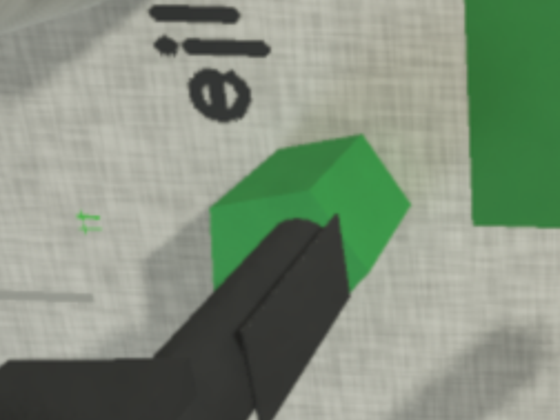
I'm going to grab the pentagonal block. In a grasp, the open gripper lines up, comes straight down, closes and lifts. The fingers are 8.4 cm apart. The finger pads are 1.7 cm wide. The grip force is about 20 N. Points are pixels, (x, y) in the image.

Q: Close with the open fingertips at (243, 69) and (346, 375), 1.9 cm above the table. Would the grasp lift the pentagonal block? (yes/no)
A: yes
